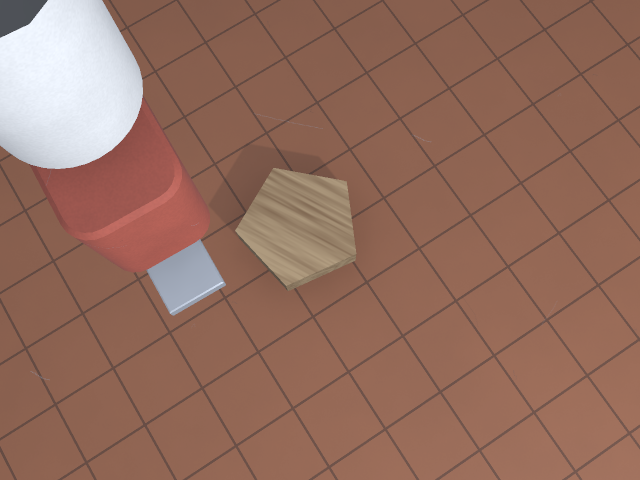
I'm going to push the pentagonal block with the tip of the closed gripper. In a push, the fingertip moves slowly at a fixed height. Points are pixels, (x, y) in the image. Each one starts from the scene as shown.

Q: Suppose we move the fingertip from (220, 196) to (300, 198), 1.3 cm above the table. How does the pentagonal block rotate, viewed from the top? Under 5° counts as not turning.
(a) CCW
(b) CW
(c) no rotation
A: b

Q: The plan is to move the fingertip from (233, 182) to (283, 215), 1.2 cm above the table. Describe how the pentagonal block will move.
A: It slides along with almost no turn.

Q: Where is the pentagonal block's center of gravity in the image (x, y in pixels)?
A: (300, 227)

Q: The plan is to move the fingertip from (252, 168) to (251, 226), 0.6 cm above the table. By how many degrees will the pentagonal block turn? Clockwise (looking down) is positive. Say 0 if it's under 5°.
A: -20

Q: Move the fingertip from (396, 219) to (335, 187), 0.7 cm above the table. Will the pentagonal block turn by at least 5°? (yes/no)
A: yes

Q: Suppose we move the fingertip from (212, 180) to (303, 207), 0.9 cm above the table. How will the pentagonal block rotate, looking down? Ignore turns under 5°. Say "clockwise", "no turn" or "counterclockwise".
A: clockwise
